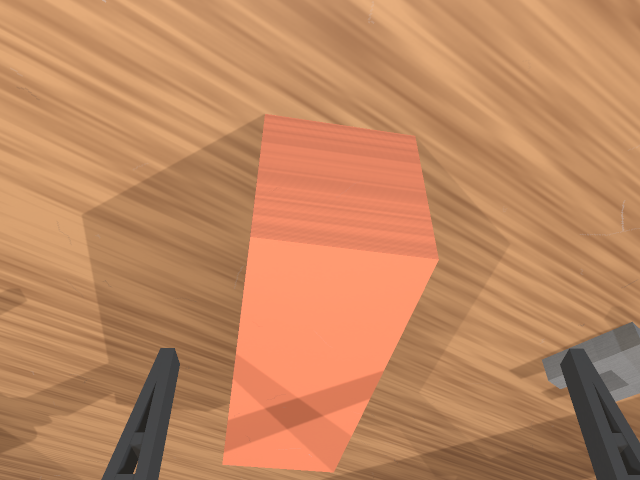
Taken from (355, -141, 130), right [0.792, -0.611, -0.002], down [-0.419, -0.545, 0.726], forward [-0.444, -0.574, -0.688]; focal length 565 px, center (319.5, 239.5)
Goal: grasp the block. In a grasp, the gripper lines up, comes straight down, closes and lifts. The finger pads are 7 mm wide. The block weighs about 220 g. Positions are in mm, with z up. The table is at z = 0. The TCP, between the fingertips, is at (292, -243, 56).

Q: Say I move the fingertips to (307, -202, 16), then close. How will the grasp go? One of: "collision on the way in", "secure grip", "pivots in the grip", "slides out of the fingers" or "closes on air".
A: closes on air

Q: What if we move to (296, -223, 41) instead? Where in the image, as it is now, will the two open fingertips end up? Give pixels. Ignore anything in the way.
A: (135, 258) and (529, 259)

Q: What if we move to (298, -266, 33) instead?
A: (266, 314) and (591, 314)

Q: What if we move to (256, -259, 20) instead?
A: (159, 318) and (442, 318)

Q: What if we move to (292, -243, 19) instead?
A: (199, 245) and (526, 245)

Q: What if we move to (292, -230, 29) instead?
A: (159, 245) and (517, 245)

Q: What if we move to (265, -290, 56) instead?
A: (229, 448) and (531, 449)
